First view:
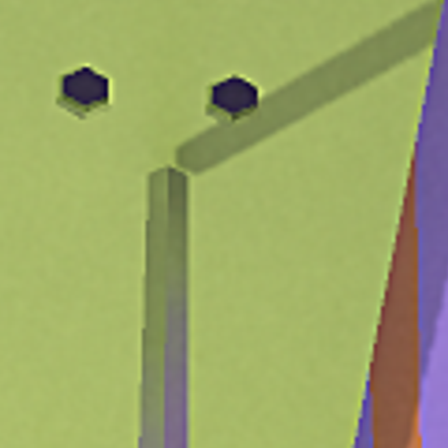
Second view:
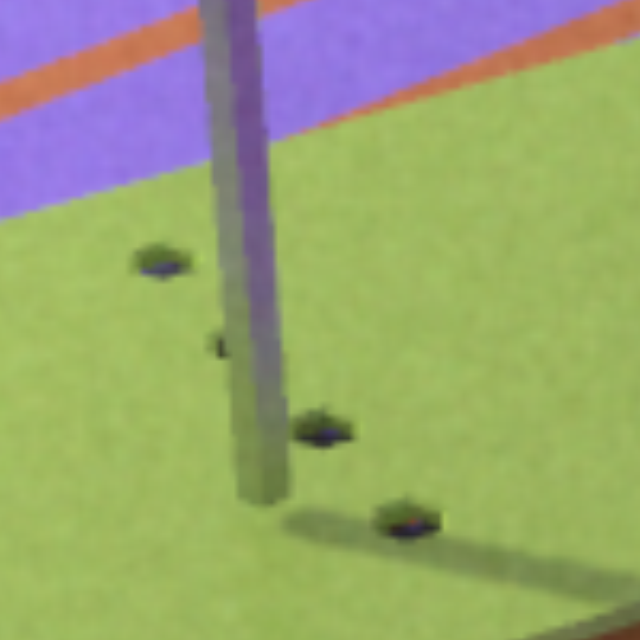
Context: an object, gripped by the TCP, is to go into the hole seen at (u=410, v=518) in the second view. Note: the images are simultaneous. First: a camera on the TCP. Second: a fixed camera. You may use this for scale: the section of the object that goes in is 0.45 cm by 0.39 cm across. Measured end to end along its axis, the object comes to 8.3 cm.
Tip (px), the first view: (167,182)
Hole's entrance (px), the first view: (234,101)
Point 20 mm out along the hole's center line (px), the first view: (242,223)
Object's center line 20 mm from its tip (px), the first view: (165,309)
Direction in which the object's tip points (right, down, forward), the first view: [0.02, -0.64, 0.77]
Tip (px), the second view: (265,493)
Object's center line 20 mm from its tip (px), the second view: (246,249)
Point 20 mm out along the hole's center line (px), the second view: (393,275)
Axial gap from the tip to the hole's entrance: 1.8 mm
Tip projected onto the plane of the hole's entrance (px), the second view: (266,514)
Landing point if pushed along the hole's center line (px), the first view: (167,172)

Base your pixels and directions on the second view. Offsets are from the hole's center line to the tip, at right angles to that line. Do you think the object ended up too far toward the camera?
No

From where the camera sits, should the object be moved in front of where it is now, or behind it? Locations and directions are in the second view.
in front

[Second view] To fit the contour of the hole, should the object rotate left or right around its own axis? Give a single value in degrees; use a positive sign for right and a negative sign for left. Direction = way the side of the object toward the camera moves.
-3.3

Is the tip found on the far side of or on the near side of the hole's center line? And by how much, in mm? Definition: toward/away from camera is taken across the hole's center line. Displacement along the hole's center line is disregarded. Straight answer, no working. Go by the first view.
7.9 mm to the far side
